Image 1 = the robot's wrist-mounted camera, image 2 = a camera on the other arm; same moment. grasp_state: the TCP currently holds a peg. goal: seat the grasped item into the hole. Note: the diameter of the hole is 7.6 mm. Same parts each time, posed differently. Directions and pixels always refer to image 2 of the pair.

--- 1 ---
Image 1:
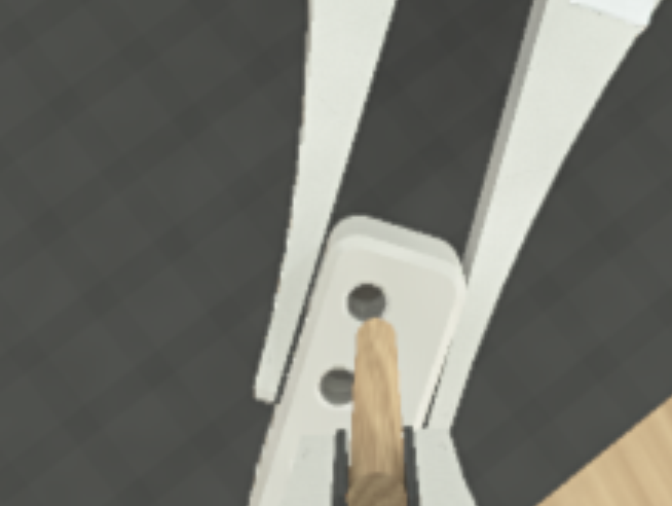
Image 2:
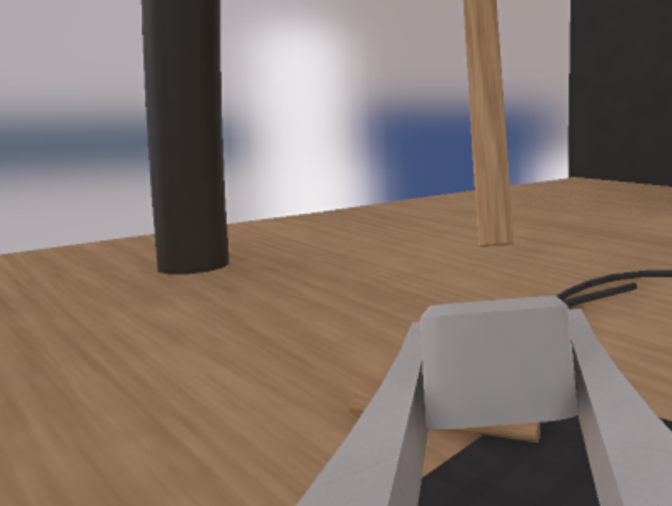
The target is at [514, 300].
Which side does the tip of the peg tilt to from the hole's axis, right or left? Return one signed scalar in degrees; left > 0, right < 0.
0.6

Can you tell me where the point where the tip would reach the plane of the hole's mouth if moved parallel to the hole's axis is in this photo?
[500, 301]

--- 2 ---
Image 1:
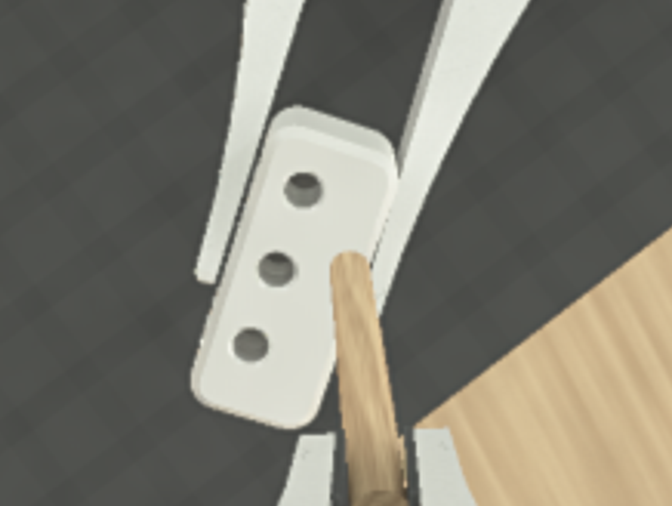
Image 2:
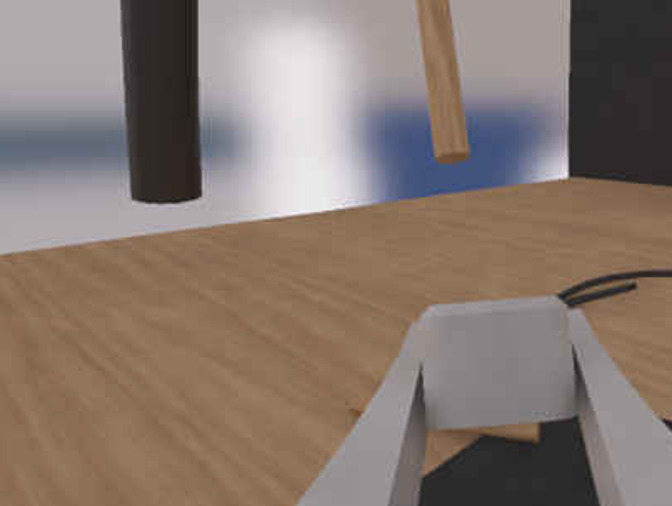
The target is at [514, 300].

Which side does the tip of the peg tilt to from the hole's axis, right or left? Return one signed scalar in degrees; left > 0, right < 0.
-3.4

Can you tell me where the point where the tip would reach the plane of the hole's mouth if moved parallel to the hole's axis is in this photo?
[462, 304]

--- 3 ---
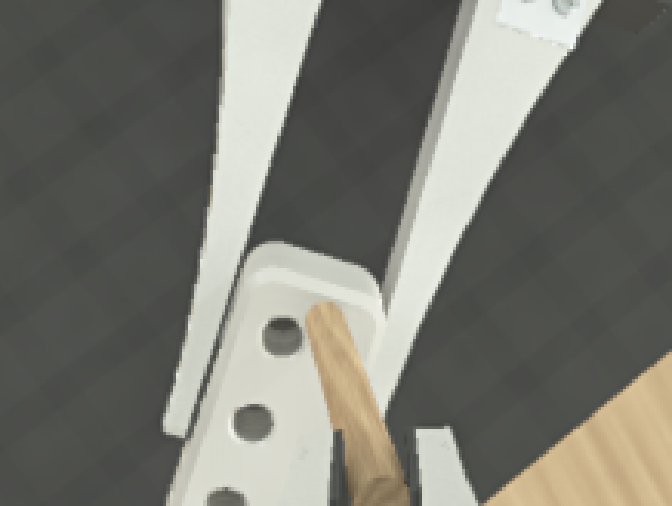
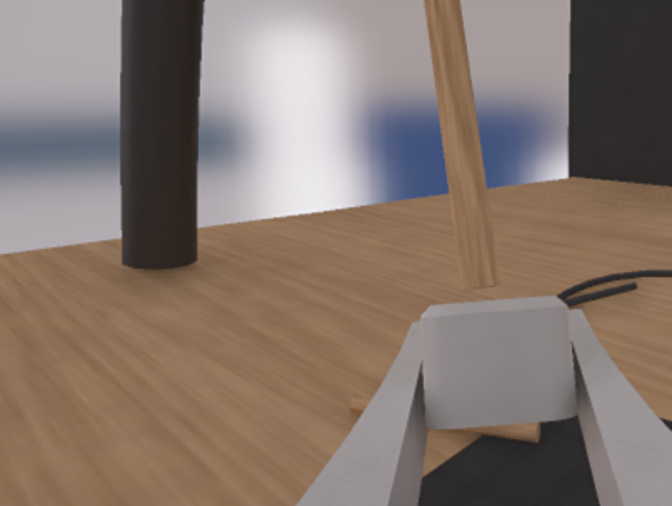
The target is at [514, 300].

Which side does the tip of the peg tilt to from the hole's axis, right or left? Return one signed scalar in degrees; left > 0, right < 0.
-3.7

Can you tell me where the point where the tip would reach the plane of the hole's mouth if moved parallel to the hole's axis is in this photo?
[482, 301]
